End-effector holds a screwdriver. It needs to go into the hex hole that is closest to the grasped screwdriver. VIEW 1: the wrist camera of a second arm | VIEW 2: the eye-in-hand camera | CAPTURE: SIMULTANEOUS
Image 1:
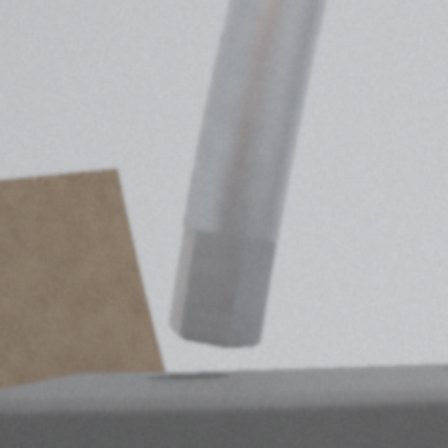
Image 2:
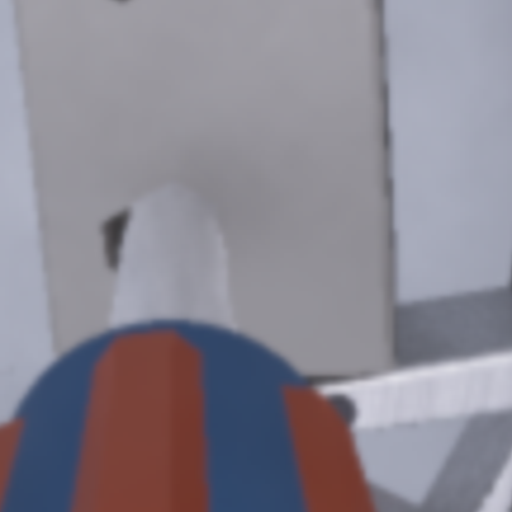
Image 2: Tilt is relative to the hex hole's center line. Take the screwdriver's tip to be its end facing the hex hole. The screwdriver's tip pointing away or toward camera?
away
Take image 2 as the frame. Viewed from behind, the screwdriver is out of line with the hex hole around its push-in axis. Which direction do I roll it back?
Counterclockwise
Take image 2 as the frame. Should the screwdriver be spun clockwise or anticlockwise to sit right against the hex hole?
anticlockwise
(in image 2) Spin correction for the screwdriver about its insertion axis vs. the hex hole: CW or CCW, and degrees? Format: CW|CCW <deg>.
CCW 4
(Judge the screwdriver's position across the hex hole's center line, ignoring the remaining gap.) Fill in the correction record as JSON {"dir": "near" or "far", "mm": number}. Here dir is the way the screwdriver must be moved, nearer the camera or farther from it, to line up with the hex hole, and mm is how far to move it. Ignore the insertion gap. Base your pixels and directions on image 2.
{"dir": "far", "mm": 4.2}
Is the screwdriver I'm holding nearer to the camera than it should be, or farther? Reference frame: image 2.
It's nearer than it should be.
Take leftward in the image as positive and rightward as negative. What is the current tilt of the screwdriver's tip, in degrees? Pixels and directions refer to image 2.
2°
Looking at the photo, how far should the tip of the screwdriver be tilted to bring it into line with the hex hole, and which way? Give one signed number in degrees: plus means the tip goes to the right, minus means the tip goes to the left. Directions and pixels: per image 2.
2°
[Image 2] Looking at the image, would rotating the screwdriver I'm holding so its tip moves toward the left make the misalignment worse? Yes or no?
Yes
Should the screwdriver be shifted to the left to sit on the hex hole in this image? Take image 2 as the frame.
Yes
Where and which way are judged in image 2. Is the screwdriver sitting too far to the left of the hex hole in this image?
No
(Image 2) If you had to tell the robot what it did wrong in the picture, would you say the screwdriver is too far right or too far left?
I'd say it's too far right.
